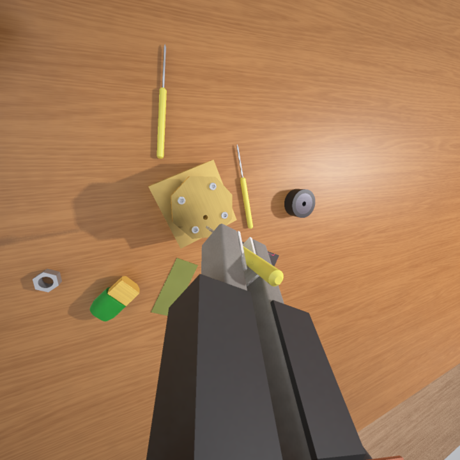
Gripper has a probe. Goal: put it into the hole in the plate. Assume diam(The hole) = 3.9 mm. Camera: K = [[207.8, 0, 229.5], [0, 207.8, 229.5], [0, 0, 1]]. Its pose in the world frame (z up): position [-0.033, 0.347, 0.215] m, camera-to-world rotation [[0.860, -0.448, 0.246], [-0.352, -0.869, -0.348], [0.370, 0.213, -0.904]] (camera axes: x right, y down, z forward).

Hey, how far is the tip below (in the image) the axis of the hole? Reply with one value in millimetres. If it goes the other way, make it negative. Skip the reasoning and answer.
4.6
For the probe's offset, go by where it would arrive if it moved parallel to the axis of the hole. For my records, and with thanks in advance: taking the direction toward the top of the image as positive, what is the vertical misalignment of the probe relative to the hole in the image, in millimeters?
-4.6 mm
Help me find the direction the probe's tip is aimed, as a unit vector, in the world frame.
[0.00, 0.00, -1.00]
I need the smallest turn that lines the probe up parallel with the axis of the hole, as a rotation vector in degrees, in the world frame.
[0, 0, 0]
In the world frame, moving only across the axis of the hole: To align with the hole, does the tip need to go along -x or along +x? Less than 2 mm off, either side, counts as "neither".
+x
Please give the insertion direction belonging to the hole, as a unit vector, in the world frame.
[0.00, 0.00, -1.00]
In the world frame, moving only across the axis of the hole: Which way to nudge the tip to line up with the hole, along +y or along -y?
+y
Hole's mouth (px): (205, 217)
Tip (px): (205, 226)
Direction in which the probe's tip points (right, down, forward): [-0.37, -0.21, 0.90]
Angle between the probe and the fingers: 31°
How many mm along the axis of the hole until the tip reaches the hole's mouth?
Unclear from this far: probably 5 to 23 mm. A closer look would help.
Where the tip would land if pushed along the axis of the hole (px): (202, 223)
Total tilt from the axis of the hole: 0°
